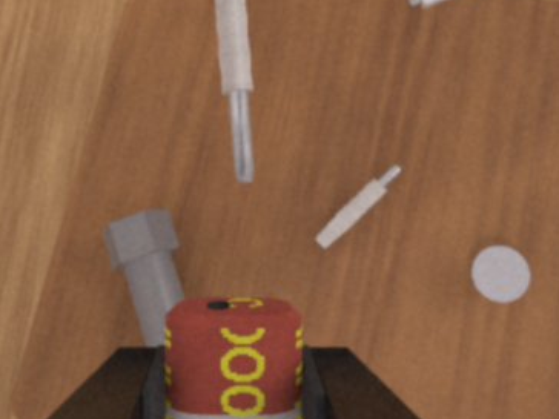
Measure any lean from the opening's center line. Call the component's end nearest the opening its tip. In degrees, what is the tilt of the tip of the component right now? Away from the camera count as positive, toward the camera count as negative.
-3°

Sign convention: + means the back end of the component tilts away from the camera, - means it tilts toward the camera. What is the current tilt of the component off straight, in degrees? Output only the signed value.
+3

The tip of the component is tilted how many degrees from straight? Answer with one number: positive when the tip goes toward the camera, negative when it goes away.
+3°

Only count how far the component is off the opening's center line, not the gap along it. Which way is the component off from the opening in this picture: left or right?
right

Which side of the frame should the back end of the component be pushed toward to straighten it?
Right

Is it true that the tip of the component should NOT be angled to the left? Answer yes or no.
no

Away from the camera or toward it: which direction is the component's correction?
Away from the camera.
